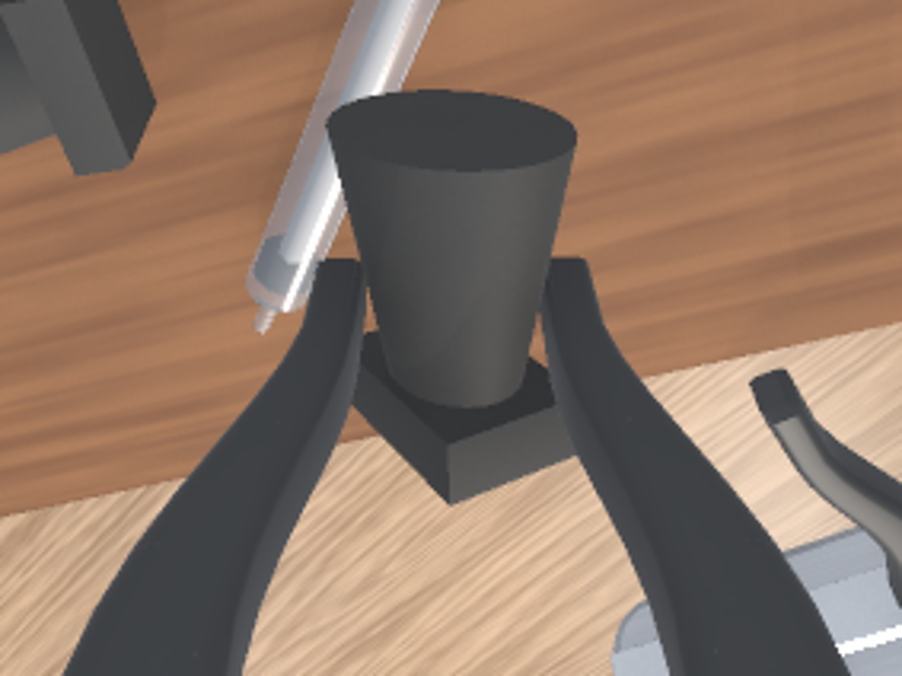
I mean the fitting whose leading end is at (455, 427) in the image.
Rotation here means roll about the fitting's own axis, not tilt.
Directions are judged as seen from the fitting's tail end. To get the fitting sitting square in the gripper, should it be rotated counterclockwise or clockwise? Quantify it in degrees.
31° clockwise
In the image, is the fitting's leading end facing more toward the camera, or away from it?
Away
